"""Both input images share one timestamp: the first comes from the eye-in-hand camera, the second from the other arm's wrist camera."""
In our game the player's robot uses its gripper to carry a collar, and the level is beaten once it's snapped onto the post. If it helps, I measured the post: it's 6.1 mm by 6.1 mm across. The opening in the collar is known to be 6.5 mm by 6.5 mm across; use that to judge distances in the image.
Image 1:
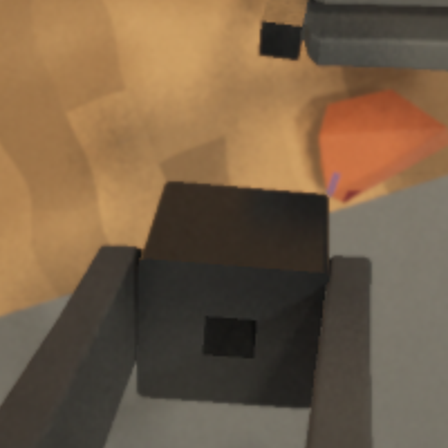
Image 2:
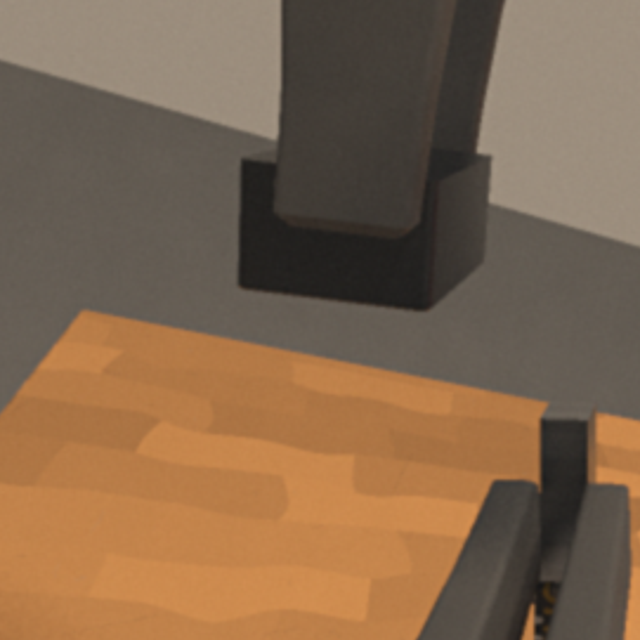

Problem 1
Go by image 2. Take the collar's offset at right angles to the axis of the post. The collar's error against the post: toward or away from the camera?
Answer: Away
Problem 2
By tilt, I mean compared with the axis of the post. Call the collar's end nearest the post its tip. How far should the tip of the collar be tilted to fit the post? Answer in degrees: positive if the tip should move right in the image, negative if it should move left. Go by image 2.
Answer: +4°
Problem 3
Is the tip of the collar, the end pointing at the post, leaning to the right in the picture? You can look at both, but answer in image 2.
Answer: No
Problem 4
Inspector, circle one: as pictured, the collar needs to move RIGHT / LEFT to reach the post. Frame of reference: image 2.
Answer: Right
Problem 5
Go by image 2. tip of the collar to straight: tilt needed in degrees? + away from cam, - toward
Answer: -5°
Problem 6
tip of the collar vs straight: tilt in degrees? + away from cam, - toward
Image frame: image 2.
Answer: +5°
